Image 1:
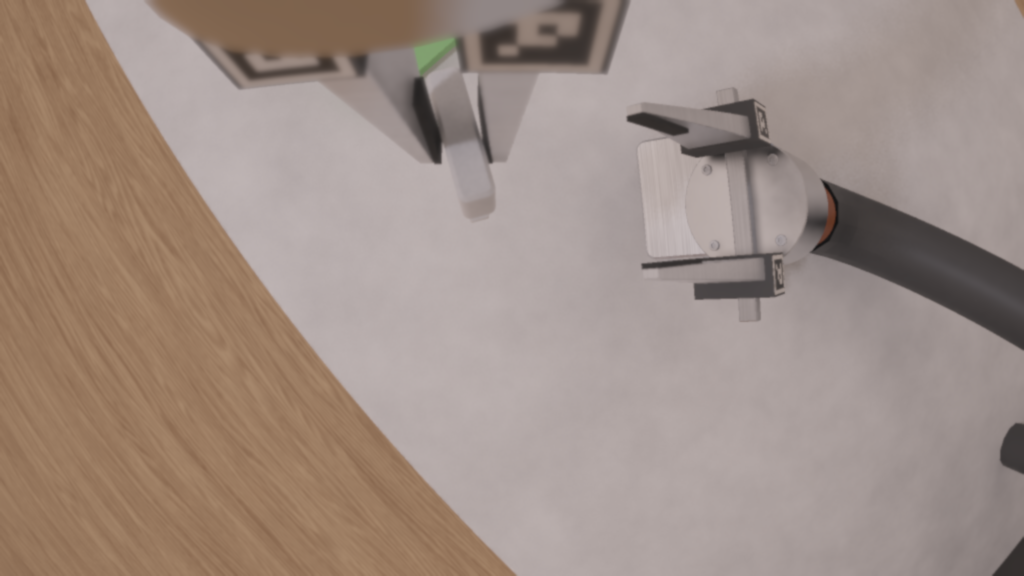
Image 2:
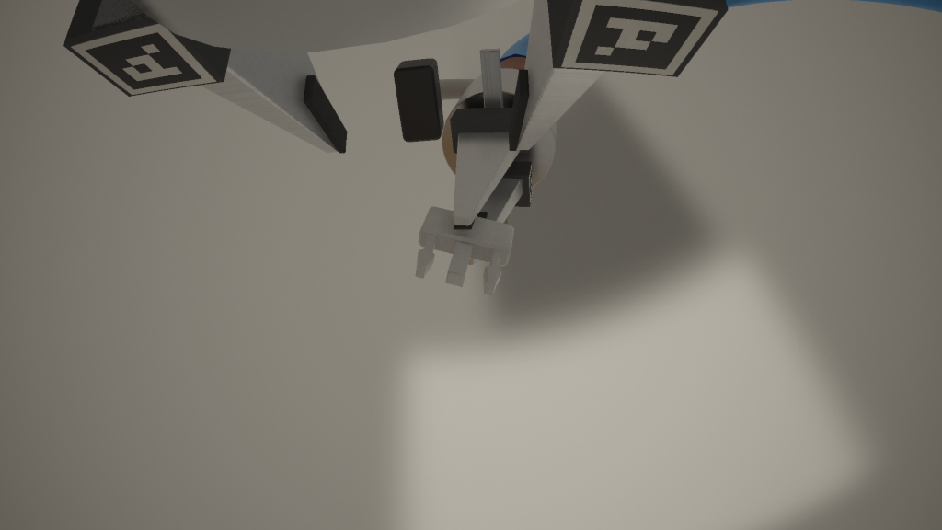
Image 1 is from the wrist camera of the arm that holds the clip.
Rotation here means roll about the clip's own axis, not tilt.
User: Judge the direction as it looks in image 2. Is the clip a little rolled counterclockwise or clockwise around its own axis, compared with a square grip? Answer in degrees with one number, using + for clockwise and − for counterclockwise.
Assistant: 16
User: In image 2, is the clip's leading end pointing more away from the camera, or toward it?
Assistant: Toward
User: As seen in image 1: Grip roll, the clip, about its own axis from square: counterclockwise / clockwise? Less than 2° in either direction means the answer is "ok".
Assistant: Counterclockwise
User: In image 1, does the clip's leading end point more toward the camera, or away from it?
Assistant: Away
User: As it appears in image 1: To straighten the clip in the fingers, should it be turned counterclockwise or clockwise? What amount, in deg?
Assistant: Clockwise, 16°
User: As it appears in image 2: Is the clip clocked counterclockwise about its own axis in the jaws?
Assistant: No
